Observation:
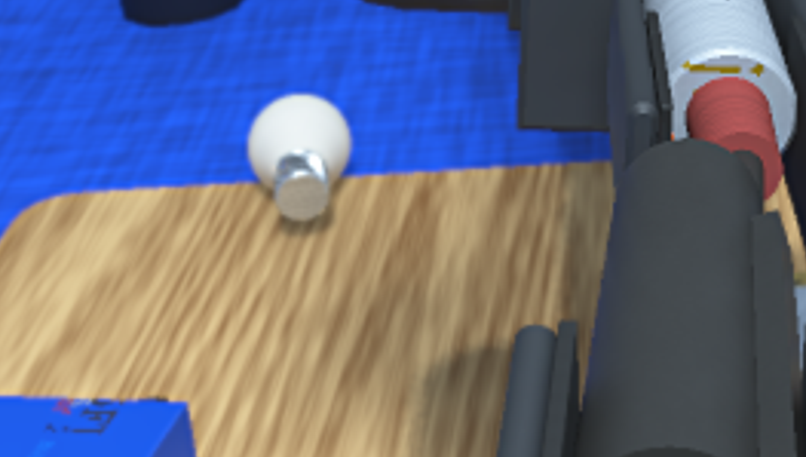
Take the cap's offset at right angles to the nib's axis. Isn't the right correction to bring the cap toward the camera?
No

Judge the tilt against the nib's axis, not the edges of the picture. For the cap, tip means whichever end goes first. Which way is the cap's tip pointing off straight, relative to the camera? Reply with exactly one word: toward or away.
away

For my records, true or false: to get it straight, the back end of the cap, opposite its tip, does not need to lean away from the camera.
False

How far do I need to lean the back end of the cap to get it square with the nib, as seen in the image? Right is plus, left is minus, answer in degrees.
5°

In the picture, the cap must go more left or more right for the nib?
More right

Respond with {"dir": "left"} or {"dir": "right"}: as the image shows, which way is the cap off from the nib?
{"dir": "left"}

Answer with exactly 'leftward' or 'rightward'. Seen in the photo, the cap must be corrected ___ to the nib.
rightward
